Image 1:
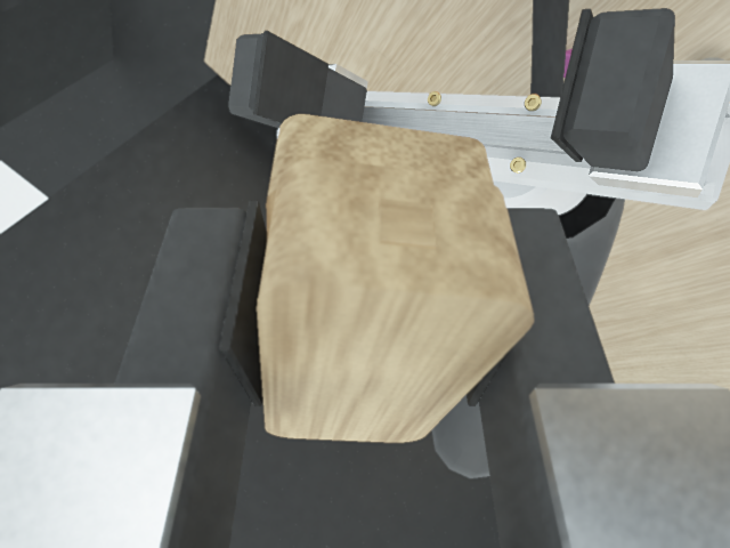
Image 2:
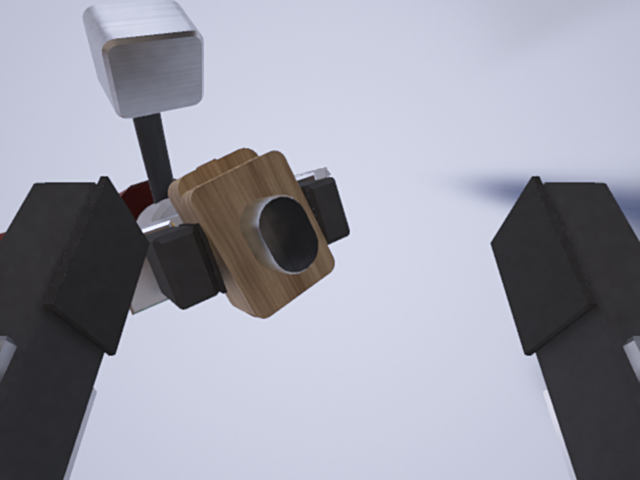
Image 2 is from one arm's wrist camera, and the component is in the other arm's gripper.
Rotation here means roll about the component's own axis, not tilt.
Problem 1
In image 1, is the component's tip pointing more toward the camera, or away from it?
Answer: away

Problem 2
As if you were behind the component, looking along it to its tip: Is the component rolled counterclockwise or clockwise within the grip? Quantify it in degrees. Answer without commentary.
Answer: 9° clockwise
